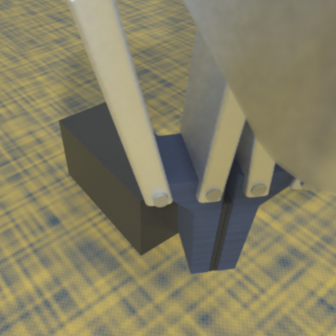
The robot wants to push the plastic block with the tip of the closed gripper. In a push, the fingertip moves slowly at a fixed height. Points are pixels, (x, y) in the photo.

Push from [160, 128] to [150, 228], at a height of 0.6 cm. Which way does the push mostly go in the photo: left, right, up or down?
down

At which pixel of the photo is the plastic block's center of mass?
[125, 171]

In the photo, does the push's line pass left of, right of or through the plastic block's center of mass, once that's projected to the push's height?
Right of it

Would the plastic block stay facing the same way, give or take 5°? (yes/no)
no
